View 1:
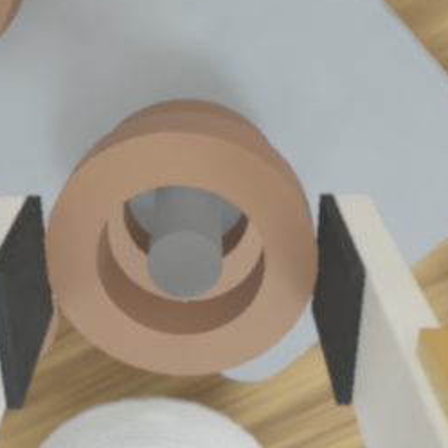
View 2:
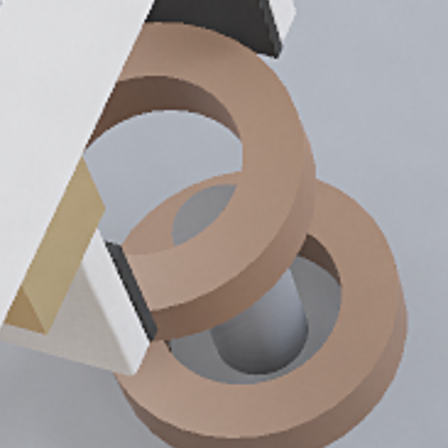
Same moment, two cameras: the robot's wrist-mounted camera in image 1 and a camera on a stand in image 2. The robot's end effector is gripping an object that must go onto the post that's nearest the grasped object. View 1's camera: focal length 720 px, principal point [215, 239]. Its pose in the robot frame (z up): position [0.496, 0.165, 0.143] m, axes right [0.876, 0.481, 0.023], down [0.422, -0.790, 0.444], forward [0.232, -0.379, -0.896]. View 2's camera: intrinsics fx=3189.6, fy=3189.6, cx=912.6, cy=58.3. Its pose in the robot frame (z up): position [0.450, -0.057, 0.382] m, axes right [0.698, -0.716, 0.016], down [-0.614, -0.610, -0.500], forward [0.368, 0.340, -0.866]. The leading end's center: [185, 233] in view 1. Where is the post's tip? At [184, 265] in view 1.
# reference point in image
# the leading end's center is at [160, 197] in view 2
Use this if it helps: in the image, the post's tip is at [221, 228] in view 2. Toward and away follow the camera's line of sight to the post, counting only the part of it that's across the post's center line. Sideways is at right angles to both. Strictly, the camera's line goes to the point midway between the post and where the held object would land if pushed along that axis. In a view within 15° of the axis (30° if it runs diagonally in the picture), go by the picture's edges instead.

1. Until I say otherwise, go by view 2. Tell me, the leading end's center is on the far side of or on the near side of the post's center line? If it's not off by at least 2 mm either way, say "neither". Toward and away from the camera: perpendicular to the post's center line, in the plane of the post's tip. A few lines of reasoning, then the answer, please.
View 2: leading end at [160, 197], post at [221, 228]
View 1: leading end at [185, 233], post at [184, 265]
Let g be the gap along the axis, d the offset away from view 2's camera, and s the offset to the right in view 2
s ≈ -5.2 mm
In view 2 it looks 5.9 mm out along the axis: 0.49 g + 0.87 d + 0.01 s = 5.9
In view 1 it looks -4.6 mm out along the axis: 0.48 g - 0.6 d + 0.64 s = -4.6
Solving: g = 3.5 mm, d = 4.9 mm
Answer: far side
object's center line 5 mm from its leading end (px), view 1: [182, 249]
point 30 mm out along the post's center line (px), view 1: [180, 387]
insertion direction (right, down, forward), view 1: [-0.02, -0.44, 0.90]
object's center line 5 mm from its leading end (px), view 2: [151, 179]
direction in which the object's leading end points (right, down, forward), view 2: [0.00, 0.45, 0.89]
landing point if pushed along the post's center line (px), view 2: [166, 211]
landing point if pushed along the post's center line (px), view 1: [185, 223]
